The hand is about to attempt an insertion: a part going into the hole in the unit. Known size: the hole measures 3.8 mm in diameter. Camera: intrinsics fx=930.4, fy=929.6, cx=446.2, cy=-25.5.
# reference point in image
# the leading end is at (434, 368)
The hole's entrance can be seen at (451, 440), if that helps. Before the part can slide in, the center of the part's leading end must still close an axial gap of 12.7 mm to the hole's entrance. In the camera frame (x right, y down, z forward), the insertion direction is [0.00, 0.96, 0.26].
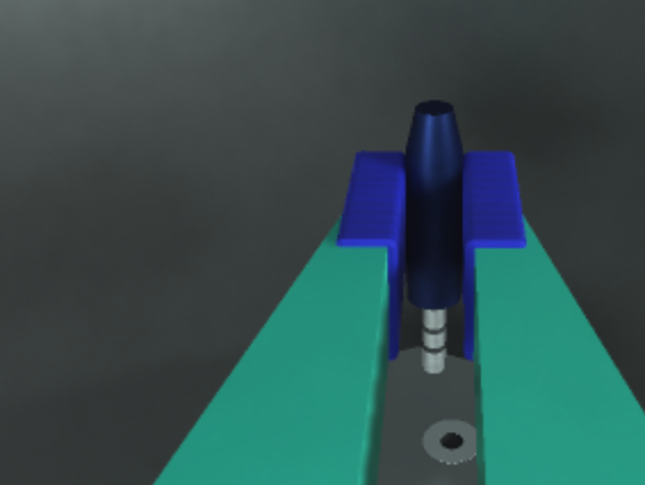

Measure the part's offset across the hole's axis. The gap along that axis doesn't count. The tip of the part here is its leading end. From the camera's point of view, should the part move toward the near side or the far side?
Toward the near side.

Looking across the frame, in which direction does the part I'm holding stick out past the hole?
To the left.

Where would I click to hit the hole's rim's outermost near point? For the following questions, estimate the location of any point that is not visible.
(451, 449)

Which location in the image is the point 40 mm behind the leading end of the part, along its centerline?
(434, 142)

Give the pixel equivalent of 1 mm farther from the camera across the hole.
4.5

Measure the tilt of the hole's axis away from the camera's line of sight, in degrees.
48°

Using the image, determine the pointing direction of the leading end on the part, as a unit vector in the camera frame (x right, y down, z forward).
[0.00, 0.97, 0.26]

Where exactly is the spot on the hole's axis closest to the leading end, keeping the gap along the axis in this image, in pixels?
(452, 375)

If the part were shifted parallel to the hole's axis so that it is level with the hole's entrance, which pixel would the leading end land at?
(434, 434)
